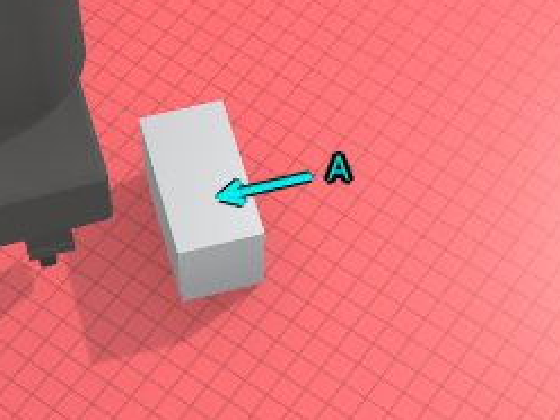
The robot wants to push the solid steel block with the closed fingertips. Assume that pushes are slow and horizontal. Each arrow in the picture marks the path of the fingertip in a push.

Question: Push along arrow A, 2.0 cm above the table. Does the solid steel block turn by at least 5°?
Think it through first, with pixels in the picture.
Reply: The push goes from [309, 176] to [221, 196].
In the picture, it goes mostly left.
The center of mass is at [201, 200].
The push's line passes through the center of mass.
Pushing left, through the center of mass, slides it with almost no turn.
Answer: No.
